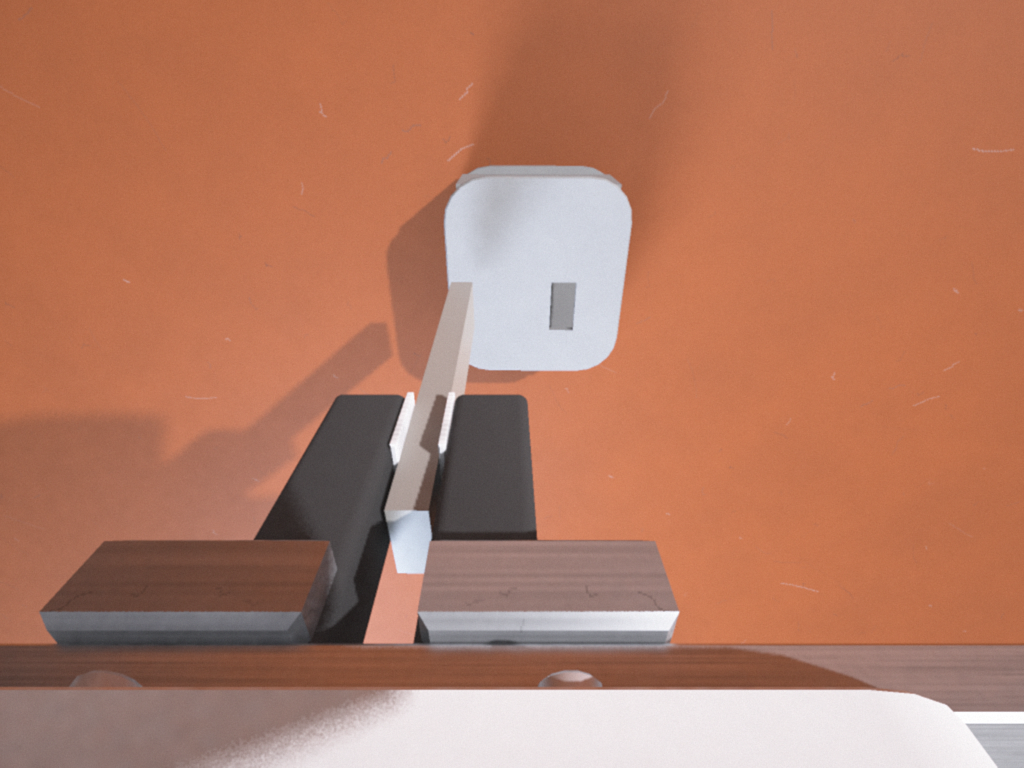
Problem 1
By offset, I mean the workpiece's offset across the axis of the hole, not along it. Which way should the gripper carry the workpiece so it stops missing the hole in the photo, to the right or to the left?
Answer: It should carry it to the right.

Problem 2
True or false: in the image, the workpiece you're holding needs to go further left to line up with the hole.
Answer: False

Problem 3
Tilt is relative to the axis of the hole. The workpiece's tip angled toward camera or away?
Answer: toward

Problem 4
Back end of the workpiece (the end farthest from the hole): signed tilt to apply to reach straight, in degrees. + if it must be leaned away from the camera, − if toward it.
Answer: -2.8°

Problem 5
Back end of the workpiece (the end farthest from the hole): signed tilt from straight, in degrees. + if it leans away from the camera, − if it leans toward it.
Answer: 2.8°

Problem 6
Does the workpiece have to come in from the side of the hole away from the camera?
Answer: No
